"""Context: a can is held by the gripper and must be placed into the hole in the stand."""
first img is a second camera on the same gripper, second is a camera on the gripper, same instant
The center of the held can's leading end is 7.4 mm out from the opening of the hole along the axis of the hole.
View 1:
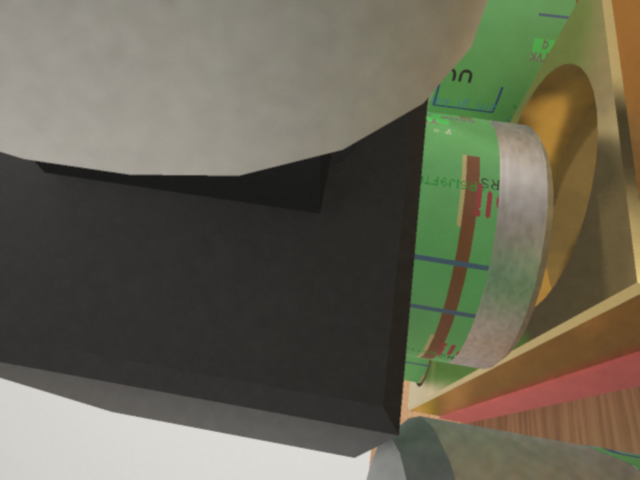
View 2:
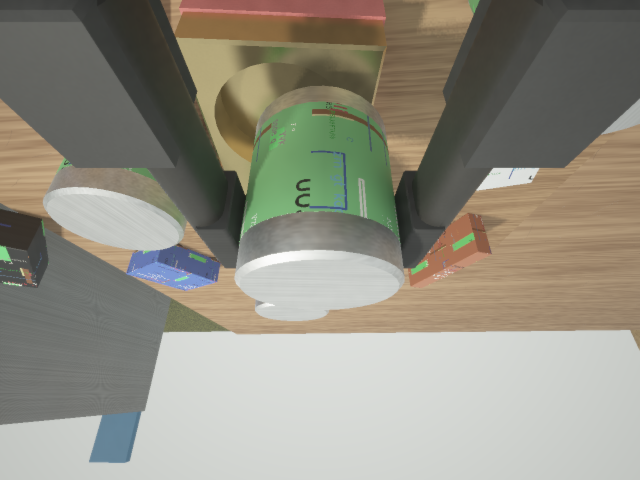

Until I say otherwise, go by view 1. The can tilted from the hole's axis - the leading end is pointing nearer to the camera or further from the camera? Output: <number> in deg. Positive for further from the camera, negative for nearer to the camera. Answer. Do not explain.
0
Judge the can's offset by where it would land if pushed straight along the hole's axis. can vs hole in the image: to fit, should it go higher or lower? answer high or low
high
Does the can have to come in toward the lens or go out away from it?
out
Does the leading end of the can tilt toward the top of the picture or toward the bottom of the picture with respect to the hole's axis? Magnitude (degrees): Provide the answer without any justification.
0°
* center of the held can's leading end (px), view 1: [502, 248]
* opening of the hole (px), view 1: [531, 191]
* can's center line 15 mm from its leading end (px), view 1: [443, 239]
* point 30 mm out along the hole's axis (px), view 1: [419, 176]
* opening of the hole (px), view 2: [284, 128]
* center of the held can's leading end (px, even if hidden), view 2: [320, 141]
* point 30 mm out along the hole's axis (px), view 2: [280, 177]
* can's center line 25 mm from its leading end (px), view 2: [320, 183]
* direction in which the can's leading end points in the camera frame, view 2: [0.01, -0.89, 0.46]
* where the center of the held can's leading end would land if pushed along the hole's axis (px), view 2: [320, 130]
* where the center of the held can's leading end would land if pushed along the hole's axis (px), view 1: [532, 252]
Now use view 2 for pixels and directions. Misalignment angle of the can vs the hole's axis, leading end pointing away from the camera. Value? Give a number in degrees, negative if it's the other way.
0
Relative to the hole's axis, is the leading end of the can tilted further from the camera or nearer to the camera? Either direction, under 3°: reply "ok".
ok
